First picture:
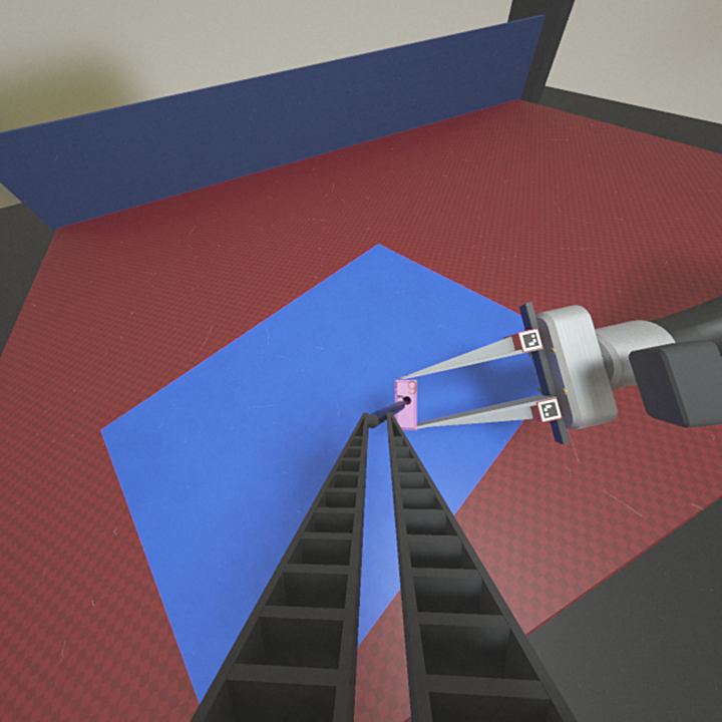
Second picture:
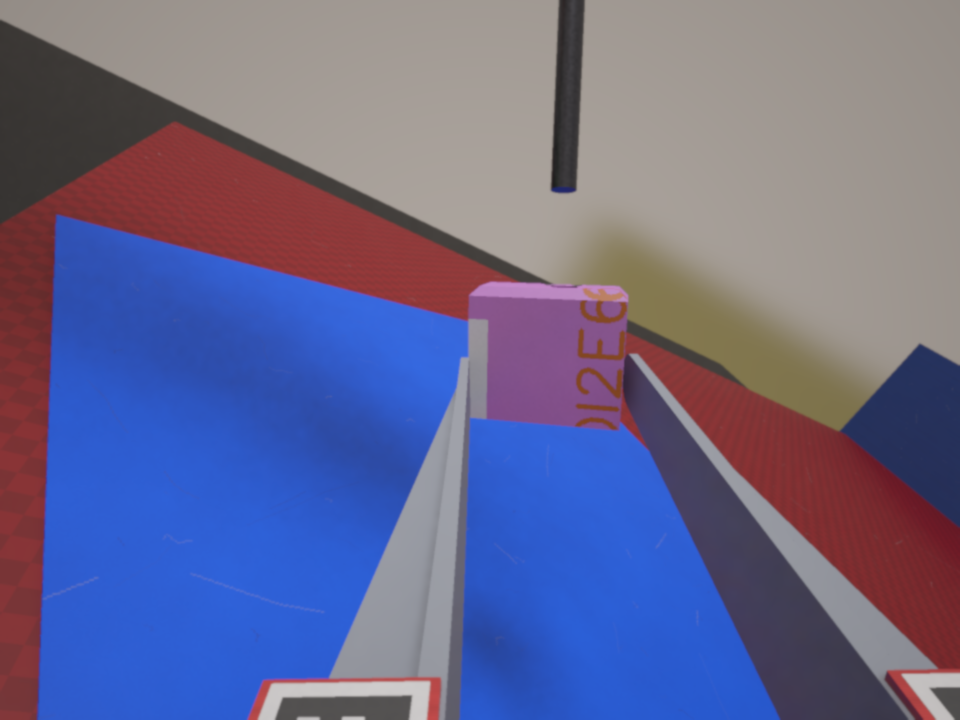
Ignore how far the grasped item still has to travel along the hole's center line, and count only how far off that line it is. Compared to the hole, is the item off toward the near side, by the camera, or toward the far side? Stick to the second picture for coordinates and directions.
Toward the far side, 4.4 mm.
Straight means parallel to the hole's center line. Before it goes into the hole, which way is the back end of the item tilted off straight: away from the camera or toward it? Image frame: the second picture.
The back end is tilted 10° away from the camera.
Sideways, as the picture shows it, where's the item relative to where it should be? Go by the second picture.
Too far left
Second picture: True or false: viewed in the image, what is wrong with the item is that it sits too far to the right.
False
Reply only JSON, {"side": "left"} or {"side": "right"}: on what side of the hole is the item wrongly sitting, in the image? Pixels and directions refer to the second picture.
{"side": "left"}
